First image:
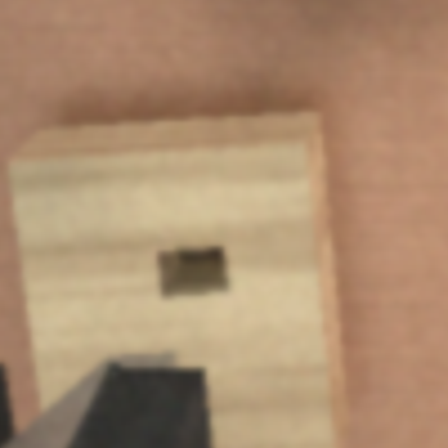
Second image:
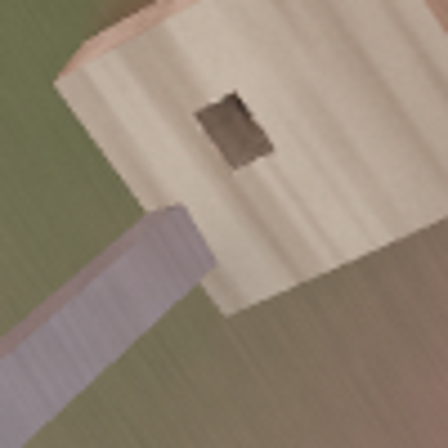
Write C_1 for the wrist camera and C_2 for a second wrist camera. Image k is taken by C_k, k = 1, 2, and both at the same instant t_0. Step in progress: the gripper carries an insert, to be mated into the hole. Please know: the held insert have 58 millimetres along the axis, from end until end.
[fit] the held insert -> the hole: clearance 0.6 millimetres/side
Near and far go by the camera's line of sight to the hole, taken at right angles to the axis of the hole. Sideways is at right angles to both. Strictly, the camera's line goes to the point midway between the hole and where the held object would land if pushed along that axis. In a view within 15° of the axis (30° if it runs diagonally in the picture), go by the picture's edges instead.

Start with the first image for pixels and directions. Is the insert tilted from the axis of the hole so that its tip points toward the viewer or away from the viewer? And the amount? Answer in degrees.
Hard to tell from this view: somewhere between 8° away and 39° away. I'd look again from closer, or from another side.

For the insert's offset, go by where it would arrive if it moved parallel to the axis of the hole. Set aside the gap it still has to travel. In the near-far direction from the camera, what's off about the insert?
It's too far from the camera.

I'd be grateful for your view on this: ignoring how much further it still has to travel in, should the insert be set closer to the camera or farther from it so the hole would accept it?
closer

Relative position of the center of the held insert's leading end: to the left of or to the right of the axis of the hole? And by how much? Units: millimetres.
0.6 mm right
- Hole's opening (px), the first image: (191, 273)
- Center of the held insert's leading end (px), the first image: (143, 378)
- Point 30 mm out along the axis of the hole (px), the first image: (134, 384)
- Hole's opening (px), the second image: (233, 133)
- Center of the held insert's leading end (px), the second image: (184, 237)
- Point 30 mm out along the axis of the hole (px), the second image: (167, 256)
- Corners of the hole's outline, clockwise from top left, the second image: (191, 115), (234, 93), (275, 151), (232, 172)
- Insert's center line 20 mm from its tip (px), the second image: (77, 332)
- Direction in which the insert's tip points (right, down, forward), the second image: [0.47, -0.38, 0.80]
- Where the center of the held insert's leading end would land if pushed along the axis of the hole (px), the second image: (241, 129)
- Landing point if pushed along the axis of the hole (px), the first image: (192, 281)
